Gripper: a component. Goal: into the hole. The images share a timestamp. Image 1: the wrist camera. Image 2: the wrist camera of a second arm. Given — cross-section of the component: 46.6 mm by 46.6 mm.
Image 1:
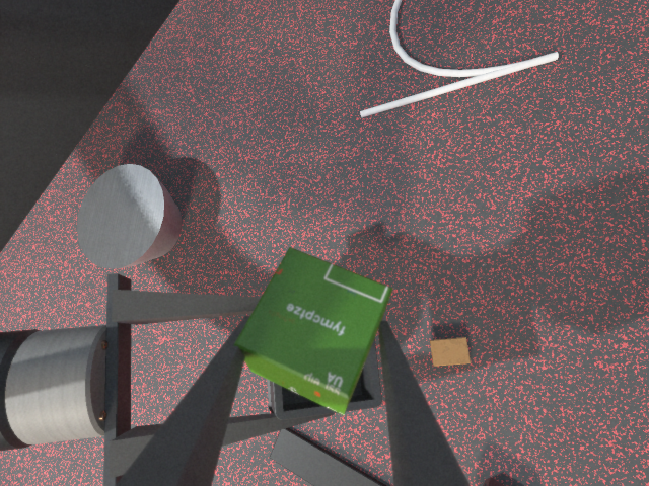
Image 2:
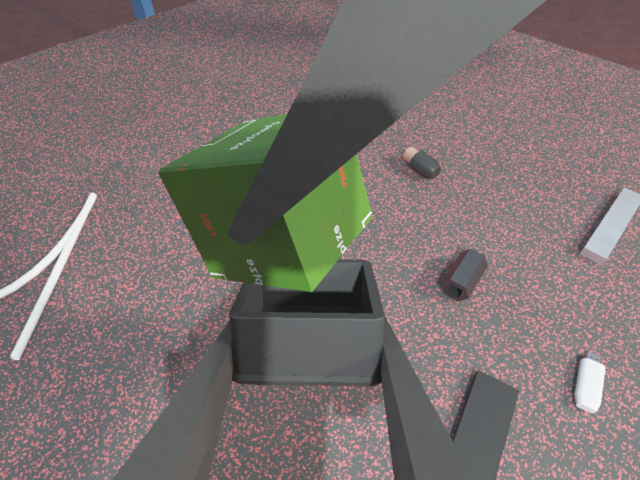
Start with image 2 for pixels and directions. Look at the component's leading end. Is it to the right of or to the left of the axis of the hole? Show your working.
Leading end at x=294, y=249, hole at x=309, y=283
Gap along the axis ≈ 18.0 mm
Pushed straight in, it lands at x=295, y=291
Its miss has a component of 14.5 px left
Scale that way ≈ 2.44 px/mm
Offset = 14.5 / 2.44 = 5.9 mm
=> Left
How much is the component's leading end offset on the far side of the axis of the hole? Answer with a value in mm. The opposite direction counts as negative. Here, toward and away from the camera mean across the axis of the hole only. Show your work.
Leading end at x=294, y=249, hole at x=309, y=283
Gap along the axis ≈ 18.0 mm
Pushed straight in, it lands at x=295, y=291
Its miss has a component of 6.9 px to the near side
Scale that way ≈ 1.08 px/mm
Offset = 6.9 / 1.08 = 6.4 mm
=> -6.4
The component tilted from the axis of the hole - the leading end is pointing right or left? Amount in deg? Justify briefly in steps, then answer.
Leading end at x=294, y=249
30 mm back along its center line: x=267, y=178
If it were straight, that would be at x=293, y=171
The difference has a component of 25.0 px left
At about 2.82 px/mm, that's 25.0 / 2.82 = 8.9 mm
Its tail end leans asin(8.9 / 30) = 17° that way, so its leading end points right
=> Right, 17 deg
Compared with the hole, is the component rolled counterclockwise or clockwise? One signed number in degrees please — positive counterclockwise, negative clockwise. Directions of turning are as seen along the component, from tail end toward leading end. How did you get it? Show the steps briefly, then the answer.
Across its leading end, its midline runs from x=252, y=246 to x=343, y=252
Matched to the hole, that would run from x=240, y=263 to x=350, y=234
So it's rolled about 31° clockwise
=> -31
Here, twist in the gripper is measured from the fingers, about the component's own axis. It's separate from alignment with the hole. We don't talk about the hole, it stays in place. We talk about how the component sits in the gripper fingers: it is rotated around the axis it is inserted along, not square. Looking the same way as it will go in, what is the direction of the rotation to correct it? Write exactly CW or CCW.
CCW
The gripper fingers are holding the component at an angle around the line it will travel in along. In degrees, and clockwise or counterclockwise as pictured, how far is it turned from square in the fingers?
22 degrees, clockwise
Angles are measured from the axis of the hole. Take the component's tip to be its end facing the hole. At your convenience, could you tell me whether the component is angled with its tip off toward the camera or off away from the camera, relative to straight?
Away
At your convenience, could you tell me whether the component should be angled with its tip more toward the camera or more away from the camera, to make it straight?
Toward
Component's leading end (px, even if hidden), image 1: x=318, y=347
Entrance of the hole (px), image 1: x=325, y=357
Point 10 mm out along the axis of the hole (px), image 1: x=329, y=357
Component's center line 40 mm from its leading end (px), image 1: x=316, y=319
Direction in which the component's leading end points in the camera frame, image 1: [0.00, 0.49, 0.87]
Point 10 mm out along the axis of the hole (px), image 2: x=309, y=261
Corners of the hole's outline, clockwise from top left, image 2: x=261, y=261, x=362, y=262, x=373, y=313, x=240, y=311
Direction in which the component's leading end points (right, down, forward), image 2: [0.28, 0.83, 0.48]
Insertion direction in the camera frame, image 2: [-0.01, 0.94, 0.35]
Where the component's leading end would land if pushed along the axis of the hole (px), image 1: x=312, y=347
